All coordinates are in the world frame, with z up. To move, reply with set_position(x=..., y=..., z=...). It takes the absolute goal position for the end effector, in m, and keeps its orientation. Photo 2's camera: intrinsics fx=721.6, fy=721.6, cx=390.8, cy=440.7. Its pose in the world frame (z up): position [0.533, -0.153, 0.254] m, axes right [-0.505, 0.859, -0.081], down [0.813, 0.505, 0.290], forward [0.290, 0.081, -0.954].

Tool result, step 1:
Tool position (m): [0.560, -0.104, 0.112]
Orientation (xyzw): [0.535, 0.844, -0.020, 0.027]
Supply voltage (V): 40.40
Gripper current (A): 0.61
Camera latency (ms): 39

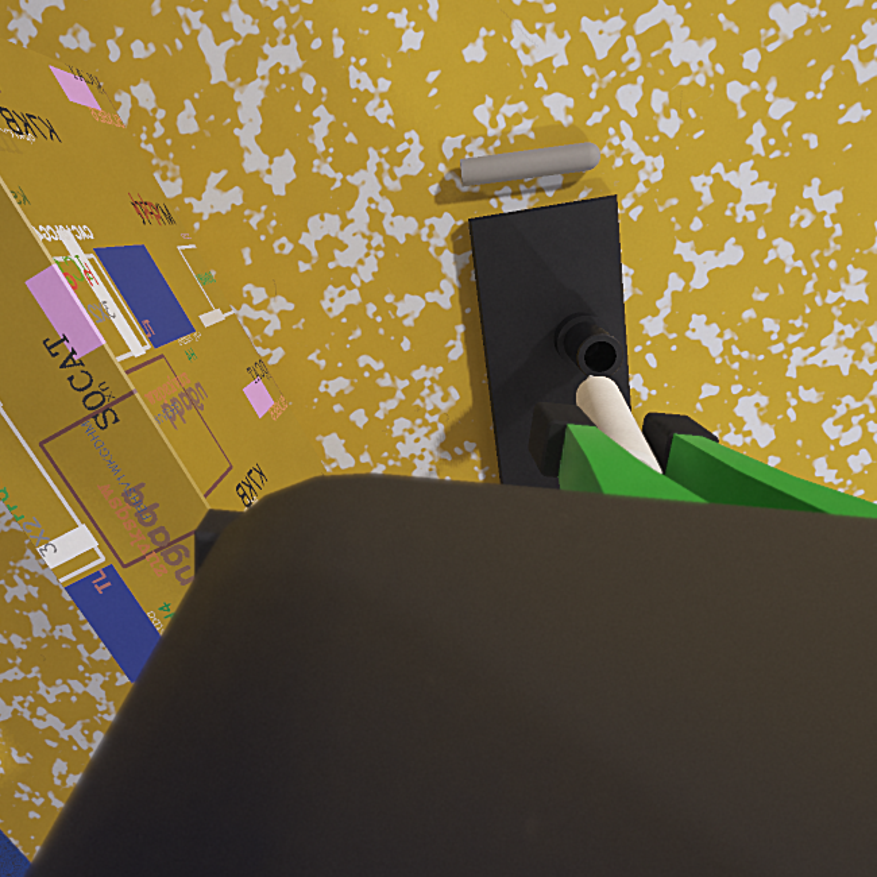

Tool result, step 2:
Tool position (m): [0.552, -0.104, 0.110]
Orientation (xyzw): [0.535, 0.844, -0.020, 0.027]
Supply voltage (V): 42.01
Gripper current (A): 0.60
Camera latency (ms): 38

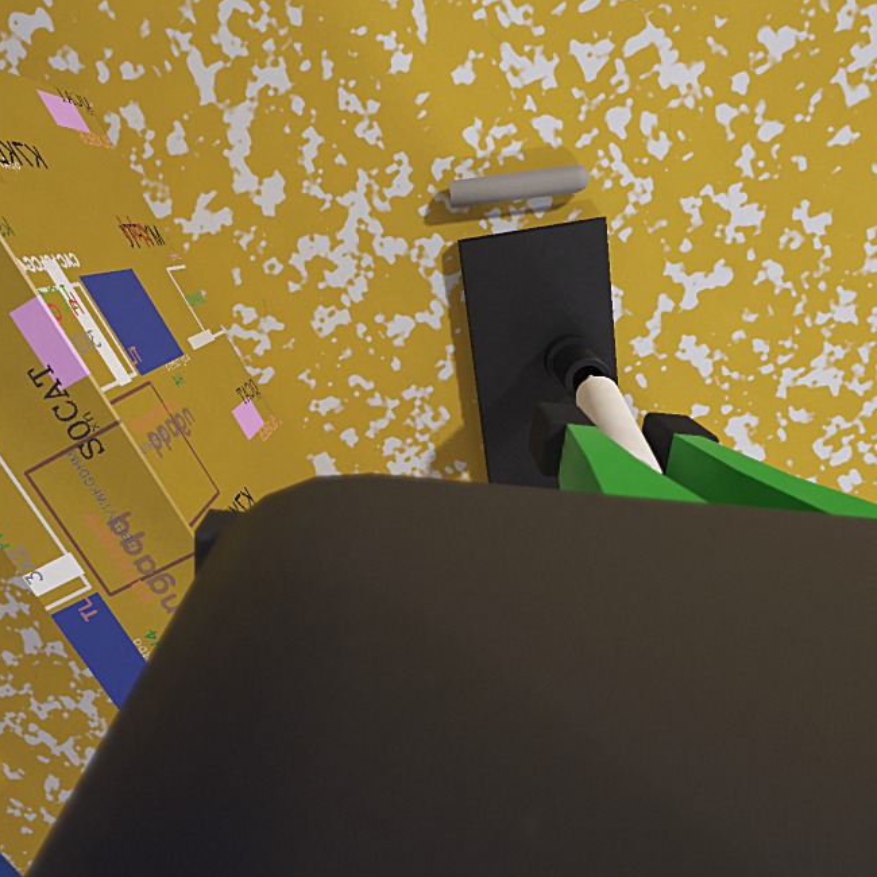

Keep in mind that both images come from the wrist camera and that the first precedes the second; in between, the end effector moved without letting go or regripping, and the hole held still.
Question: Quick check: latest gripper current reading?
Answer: 0.60 A
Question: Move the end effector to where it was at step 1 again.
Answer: set_position(x=0.560, y=-0.104, z=0.112)
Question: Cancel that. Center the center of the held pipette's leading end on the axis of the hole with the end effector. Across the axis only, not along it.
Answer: set_position(x=0.553, y=-0.104, z=0.110)
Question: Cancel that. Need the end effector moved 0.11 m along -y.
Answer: set_position(x=0.552, y=-0.214, z=0.110)
